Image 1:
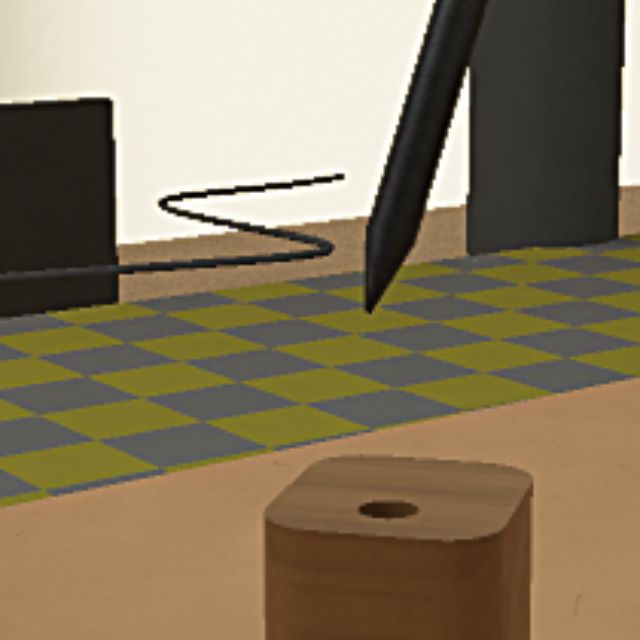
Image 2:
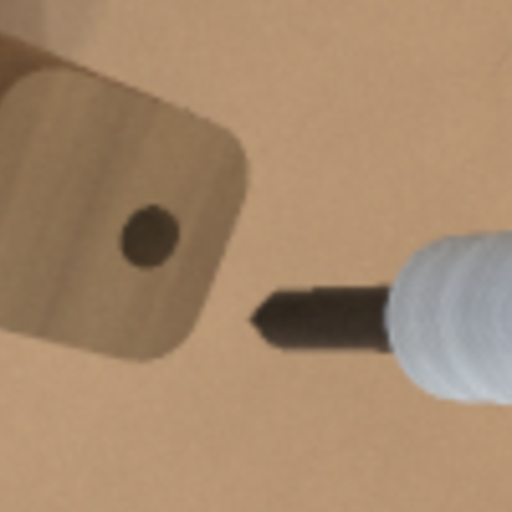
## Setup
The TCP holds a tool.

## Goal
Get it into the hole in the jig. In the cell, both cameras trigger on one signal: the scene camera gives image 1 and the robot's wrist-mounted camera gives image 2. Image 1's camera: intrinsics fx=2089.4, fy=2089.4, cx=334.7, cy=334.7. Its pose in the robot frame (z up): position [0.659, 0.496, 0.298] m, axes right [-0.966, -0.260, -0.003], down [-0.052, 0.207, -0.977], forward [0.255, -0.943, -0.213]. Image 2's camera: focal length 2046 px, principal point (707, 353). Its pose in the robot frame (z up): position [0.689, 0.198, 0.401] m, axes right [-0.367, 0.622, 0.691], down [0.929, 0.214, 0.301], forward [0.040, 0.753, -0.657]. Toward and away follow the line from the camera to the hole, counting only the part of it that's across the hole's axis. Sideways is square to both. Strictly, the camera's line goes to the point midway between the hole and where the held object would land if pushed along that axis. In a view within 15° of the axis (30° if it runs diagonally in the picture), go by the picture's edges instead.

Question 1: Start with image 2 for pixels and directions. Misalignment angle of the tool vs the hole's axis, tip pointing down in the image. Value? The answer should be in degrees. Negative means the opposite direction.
10

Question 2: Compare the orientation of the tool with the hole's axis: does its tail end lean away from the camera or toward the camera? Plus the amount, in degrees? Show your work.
Tip at (252, 319)
30 mm back along its center line: (403, 318)
If it were straight, that would be at (466, 433)
The difference has a component of 91.7 px toward the camera
At about 9.88 px/mm, that's 91.7 / 9.88 = 9.3 mm
Its tail end leans asin(9.3 / 30) = 18° that way, so its tip points away from the camera
Final answer: toward, 18 deg

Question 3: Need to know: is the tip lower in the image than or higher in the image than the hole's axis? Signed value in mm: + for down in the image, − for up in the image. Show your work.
Tip at (252, 319), hole at (150, 237)
Gap along the axis ≈ 19.5 mm
Pushed straight in, it lands at (137, 258)
Its miss has a component of 24.7 px down in the image
Scale that way ≈ 10.86 px/mm
Offset = 24.7 / 10.86 = 2.3 mm
Final answer: 2.3
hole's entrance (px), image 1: (388, 509)
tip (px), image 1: (367, 312)
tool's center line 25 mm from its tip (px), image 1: (442, 64)
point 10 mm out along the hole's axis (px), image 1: (388, 410)
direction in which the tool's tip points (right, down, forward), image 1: [-0.29, 0.96, 0.00]
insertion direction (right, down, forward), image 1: [0.00, 0.98, 0.21]
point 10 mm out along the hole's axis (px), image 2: (207, 266)
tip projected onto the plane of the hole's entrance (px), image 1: (367, 506)
